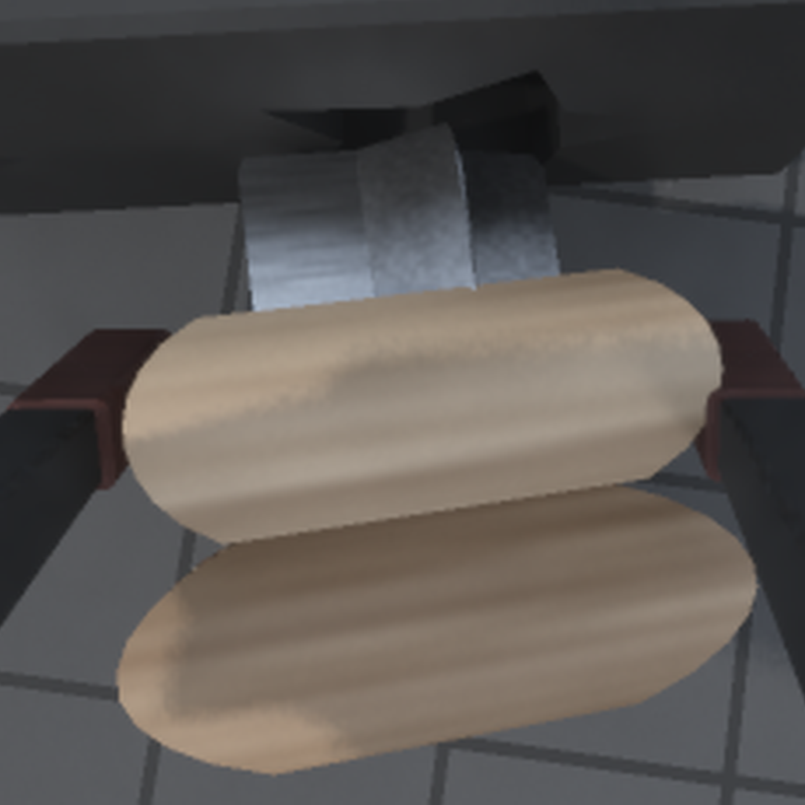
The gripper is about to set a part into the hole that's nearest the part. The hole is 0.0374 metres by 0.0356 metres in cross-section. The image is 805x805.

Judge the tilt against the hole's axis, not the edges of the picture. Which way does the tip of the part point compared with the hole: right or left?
Left
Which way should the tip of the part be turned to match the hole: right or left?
Right
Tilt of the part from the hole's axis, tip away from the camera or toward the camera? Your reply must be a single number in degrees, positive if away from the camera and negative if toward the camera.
+1
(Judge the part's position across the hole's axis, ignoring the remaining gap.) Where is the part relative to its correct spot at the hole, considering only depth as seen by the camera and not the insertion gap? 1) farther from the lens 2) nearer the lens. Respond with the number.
1
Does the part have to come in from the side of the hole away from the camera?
Yes
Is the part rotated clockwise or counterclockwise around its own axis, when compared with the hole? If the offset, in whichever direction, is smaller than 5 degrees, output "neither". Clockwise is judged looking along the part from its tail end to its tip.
Clockwise
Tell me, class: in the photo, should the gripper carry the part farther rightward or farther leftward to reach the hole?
It should carry it farther rightward.
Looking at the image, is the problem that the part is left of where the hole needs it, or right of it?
It's left of it.
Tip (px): (377, 169)
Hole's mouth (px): (464, 135)
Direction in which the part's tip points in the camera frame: [-0.14, -0.98, 0.14]
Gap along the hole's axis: 1.4 mm
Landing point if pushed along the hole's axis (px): (377, 154)
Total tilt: 5 degrees
